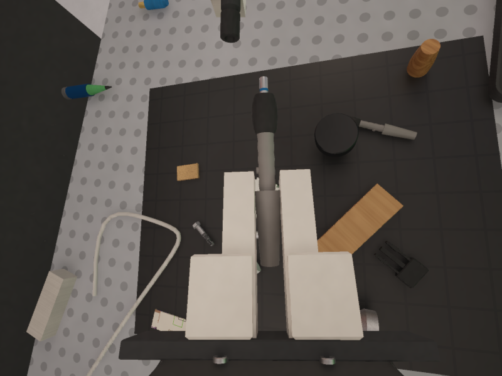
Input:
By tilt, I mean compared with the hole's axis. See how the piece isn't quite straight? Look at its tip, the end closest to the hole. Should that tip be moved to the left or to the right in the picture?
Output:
Right
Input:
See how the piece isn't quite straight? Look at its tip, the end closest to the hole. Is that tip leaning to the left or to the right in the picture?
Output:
Left
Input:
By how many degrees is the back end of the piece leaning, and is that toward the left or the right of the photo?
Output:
4°, toward the right.
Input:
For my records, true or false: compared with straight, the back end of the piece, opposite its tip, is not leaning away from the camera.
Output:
True
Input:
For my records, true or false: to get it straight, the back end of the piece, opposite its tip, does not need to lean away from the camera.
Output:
False
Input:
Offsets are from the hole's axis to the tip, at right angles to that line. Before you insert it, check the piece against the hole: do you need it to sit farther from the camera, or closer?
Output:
Closer
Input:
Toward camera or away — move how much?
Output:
17 mm toward the camera.
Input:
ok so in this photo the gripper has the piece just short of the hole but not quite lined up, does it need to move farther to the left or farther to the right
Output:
farther to the left
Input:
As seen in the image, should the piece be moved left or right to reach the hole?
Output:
Left
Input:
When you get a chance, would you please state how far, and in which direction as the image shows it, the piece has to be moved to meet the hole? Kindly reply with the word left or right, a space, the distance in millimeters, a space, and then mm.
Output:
left 14 mm
